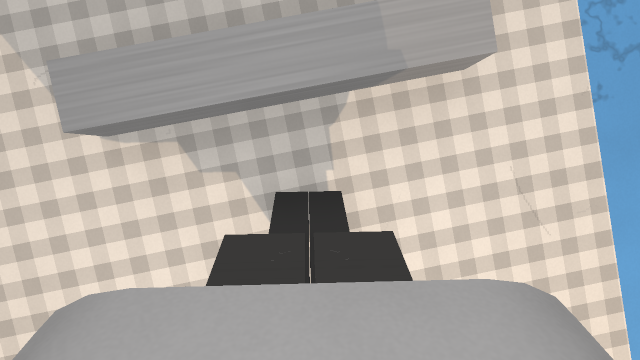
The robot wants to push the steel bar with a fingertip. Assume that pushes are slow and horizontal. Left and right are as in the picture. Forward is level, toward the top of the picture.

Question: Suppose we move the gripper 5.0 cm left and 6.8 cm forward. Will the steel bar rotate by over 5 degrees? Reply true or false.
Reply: true

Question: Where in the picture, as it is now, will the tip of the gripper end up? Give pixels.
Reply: [151, 5]

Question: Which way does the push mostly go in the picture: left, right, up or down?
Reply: up

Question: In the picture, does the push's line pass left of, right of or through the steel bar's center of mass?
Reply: Left of it
